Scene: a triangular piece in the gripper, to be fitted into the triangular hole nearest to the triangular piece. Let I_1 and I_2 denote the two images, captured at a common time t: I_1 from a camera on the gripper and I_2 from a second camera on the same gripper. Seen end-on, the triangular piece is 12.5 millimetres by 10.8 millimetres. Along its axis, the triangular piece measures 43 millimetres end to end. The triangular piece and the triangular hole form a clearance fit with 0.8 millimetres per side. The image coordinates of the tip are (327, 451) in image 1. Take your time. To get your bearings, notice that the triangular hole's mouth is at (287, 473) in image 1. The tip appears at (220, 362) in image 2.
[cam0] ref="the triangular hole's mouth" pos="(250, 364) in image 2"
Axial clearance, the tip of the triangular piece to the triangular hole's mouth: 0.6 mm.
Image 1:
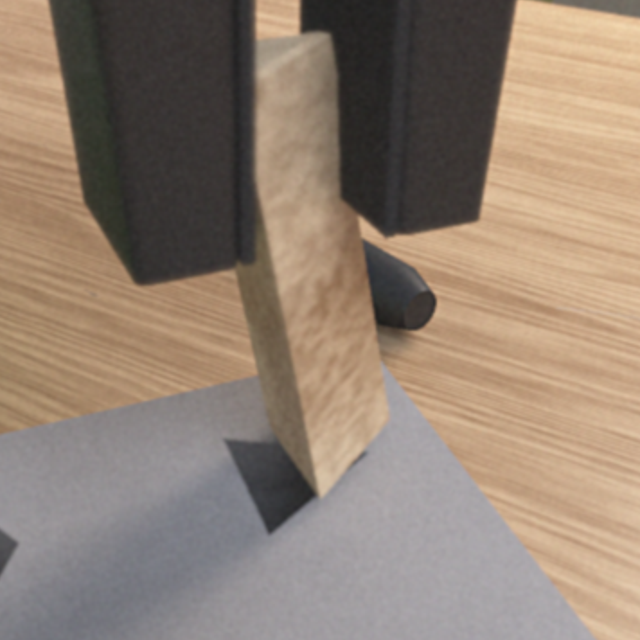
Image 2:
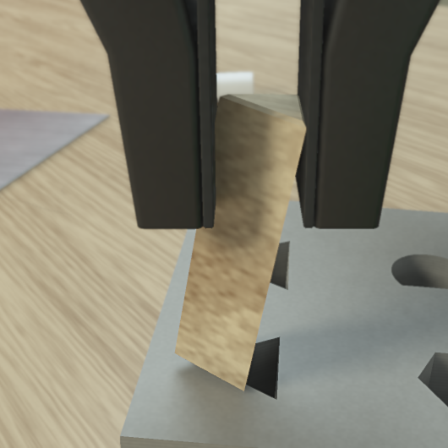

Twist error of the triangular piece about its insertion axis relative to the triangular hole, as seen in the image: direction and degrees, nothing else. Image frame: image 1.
counterclockwise 4°
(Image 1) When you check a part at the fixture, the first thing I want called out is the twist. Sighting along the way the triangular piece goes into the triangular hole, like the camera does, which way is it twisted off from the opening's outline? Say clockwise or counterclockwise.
counterclockwise
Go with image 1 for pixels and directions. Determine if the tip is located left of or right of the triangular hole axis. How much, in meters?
right, 0.0040 m
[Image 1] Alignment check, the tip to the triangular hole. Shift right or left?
left
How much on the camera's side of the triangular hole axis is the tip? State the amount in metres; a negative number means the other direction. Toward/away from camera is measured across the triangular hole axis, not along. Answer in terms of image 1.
-0.0024
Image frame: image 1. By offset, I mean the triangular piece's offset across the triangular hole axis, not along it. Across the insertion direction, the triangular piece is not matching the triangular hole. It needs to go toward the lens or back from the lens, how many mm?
Toward the lens, 2.4 mm.
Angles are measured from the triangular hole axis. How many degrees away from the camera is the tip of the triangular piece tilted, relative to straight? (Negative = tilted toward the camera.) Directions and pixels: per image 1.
2°
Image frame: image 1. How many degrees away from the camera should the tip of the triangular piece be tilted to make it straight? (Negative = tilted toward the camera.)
-2°
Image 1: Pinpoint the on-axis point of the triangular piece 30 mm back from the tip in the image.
(276, 187)
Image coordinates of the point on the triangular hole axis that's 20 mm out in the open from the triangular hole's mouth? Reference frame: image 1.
(279, 297)
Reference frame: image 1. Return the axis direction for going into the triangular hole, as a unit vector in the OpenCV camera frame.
[0.04, 0.90, 0.43]
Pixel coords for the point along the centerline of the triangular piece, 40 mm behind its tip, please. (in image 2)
(271, 121)
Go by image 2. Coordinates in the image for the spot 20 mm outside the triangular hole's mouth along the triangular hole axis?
(257, 252)
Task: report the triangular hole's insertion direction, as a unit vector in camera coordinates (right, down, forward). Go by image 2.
[-0.06, 0.90, 0.42]
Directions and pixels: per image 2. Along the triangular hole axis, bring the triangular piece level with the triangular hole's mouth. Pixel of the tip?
(220, 365)
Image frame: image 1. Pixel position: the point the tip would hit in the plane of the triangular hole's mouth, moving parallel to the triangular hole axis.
(327, 456)
